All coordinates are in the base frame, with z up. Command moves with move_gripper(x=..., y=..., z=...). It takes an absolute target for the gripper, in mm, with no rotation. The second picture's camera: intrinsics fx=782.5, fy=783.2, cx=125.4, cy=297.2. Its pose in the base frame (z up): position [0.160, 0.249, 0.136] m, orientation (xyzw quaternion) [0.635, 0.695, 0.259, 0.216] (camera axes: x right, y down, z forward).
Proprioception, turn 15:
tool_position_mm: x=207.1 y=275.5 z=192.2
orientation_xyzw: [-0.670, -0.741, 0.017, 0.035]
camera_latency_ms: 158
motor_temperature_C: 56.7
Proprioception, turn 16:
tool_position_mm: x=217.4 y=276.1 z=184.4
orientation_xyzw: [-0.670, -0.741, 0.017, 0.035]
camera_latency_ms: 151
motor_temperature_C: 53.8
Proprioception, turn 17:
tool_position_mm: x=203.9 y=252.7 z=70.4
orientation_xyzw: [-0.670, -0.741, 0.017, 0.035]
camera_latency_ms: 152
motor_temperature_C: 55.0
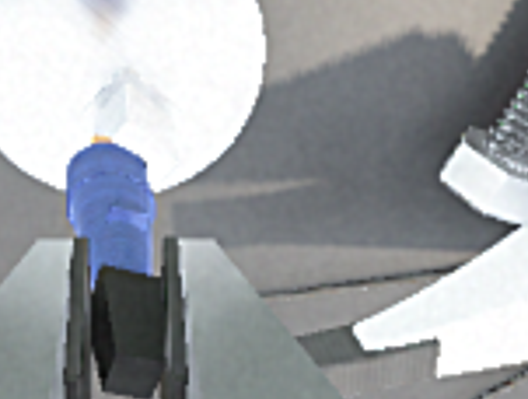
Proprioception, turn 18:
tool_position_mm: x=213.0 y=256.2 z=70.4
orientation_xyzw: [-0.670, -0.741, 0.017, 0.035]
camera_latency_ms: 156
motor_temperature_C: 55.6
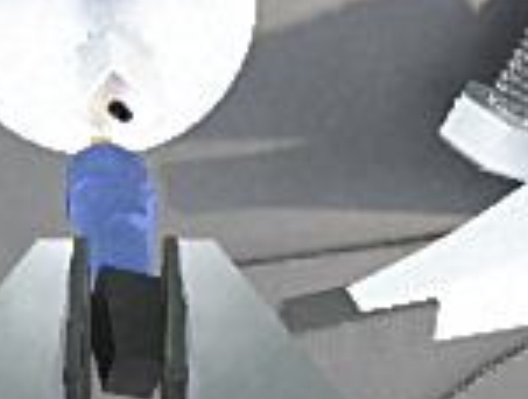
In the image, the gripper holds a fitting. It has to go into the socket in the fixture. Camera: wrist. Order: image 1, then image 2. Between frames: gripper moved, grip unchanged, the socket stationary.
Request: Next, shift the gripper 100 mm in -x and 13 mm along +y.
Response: move_gripper(x=113.0, y=269.2, z=70.4)

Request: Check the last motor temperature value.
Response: 55.6 C

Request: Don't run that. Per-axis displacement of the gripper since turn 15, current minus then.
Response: x=5.9 y=-19.3 z=-121.8

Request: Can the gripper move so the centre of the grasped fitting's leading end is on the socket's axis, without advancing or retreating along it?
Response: move_gripper(x=209.1, y=258.9, z=70.4)
